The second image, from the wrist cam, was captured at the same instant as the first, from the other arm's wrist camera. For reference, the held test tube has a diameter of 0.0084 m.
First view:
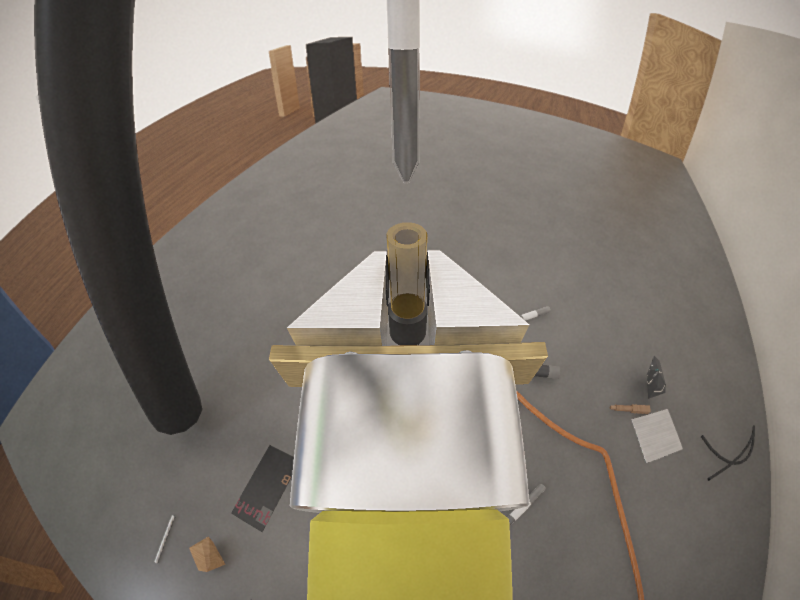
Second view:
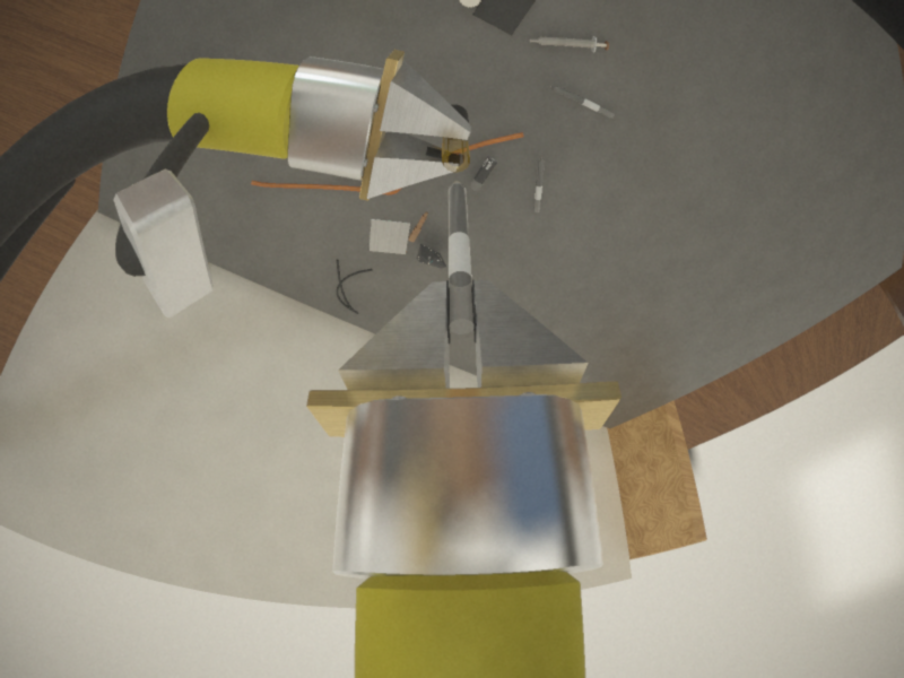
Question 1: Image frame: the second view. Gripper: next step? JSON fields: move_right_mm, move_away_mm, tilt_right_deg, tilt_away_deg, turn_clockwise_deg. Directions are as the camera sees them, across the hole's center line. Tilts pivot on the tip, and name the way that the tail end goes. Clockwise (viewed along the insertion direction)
{"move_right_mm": 0.0, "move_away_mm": 0.0, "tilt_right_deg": 0, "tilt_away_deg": 0, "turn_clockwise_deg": 0}
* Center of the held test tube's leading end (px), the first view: [406, 182]
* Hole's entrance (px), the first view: [406, 234]
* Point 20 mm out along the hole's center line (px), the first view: [406, 188]
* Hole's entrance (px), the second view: [456, 160]
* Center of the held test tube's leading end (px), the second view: [456, 182]
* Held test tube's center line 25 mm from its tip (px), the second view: [457, 212]
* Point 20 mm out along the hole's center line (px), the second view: [456, 179]
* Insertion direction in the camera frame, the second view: [-0.01, -0.81, 0.59]
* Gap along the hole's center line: 23 mm
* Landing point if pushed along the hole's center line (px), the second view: [456, 160]
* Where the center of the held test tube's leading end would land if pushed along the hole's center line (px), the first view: [406, 234]
